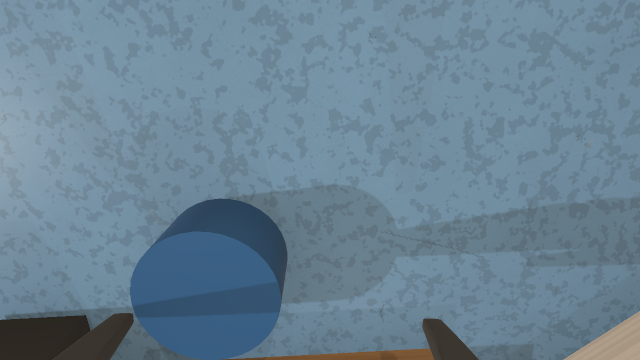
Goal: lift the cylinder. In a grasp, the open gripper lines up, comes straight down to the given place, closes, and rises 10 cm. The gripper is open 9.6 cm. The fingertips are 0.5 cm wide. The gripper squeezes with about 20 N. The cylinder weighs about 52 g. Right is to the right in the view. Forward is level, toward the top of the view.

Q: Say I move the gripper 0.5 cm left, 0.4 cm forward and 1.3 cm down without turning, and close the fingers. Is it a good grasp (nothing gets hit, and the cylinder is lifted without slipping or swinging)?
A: Yes.

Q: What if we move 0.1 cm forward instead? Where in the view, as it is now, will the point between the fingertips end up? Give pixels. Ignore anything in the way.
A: (279, 317)

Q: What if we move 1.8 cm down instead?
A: (284, 288)
